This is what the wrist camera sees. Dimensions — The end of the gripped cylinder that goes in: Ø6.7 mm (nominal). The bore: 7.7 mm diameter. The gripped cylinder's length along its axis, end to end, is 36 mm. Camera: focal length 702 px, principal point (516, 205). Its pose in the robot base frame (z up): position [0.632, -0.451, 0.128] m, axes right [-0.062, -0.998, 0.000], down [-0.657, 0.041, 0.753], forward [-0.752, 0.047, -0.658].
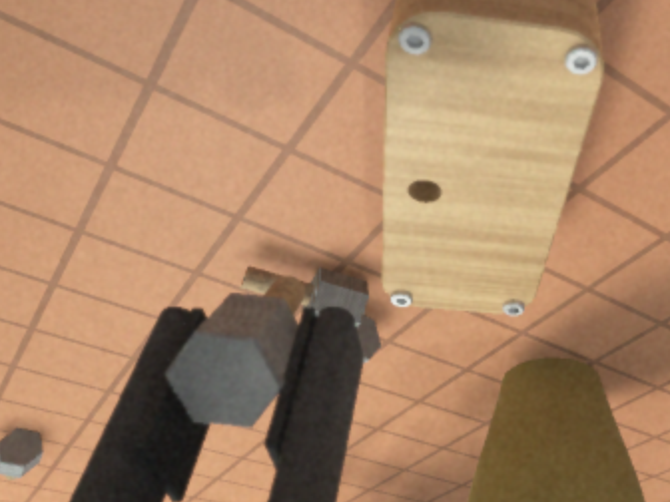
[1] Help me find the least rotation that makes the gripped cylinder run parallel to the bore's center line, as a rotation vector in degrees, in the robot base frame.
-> [-4, -33, 0]
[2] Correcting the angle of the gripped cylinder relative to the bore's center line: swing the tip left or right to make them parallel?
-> Left
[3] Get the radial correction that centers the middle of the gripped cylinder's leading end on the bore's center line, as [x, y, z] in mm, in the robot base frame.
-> [-2.0, -24.8, 0.0]
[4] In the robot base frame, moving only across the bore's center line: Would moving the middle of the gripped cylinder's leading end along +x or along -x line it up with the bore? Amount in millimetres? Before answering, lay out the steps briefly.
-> Move right ≈ 24.0 mm, along [-0.33, -0.94, 0.00]
Move farther from the camera ≈ -6.3 mm, along [-0.94, 0.33, 0.00]
x: 24.0 × -0.33 + -6.3 × -0.94 = -2.0 mm
Final answer: -x, 2.0 mm
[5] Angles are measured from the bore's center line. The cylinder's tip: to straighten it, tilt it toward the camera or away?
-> Toward, by 33°.
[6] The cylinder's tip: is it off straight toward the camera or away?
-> Away, by 33°.
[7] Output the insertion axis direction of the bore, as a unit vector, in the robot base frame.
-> [0.00, 0.00, -1.00]
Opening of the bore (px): (424, 191)
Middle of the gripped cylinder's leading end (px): (288, 291)
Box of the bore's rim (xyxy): [407, 179, 441, 202]
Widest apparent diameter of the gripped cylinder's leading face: 34 px
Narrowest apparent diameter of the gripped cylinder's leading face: 31 px
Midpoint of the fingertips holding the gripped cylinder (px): (265, 338)
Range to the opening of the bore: 16.0 cm
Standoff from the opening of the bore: 27.4 mm
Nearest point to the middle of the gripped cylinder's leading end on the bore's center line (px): (413, 292)
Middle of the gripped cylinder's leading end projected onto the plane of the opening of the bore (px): (314, 190)
